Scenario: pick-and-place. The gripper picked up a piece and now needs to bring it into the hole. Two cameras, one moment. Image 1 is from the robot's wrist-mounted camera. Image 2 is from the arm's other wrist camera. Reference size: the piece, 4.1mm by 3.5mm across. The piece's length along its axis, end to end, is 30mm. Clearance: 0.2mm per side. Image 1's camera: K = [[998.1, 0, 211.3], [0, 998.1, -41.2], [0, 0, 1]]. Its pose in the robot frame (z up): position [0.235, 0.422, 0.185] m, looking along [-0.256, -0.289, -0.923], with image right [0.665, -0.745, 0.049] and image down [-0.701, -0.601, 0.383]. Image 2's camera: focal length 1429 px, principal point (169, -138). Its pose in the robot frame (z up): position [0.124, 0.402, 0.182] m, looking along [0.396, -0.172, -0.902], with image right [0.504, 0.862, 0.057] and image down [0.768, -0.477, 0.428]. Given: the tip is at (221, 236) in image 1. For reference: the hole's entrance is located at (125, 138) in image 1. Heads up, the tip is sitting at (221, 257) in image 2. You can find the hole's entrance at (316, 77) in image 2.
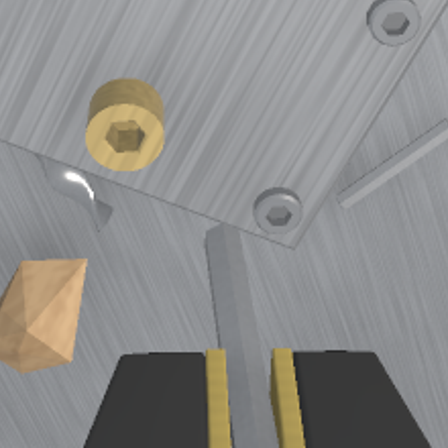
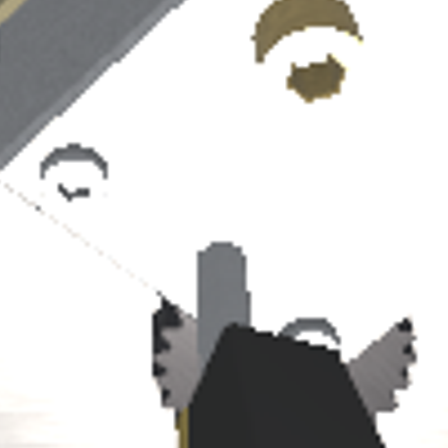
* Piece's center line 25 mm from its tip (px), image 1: (254, 442)
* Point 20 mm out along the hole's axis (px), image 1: (118, 256)
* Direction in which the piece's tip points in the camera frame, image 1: [-0.10, -0.42, 0.90]
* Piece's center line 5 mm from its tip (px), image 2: (224, 307)
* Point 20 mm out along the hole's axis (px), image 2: (363, 251)
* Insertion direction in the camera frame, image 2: [-0.06, -0.43, 0.90]
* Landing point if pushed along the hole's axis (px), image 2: (209, 165)
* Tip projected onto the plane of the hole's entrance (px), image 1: (216, 175)
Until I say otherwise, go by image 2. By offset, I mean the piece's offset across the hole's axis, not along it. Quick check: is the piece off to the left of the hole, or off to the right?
It's off to the left.
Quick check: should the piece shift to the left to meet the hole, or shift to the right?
It should shift to the right.
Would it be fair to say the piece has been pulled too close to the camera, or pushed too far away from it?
pushed
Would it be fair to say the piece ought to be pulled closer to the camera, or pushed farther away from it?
pulled
